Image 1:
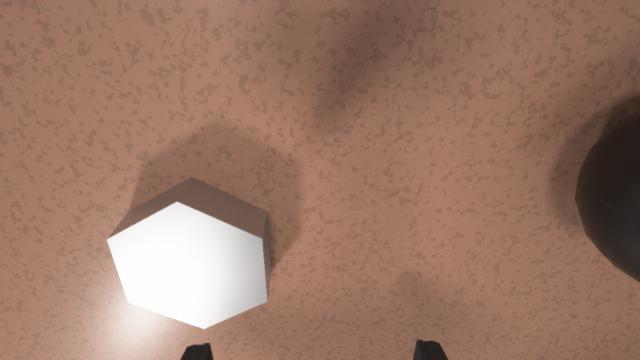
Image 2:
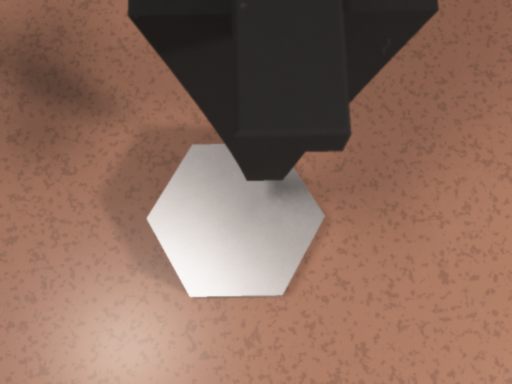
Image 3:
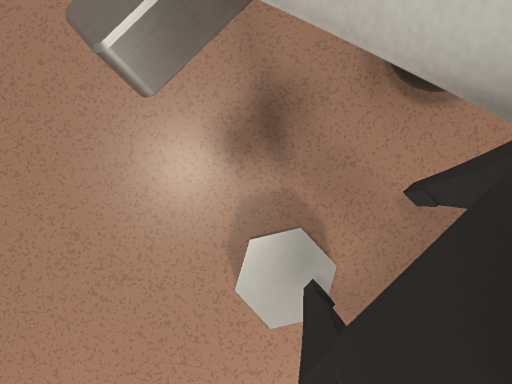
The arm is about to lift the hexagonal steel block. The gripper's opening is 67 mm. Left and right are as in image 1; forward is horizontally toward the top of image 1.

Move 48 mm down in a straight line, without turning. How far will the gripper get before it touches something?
About 28 mm
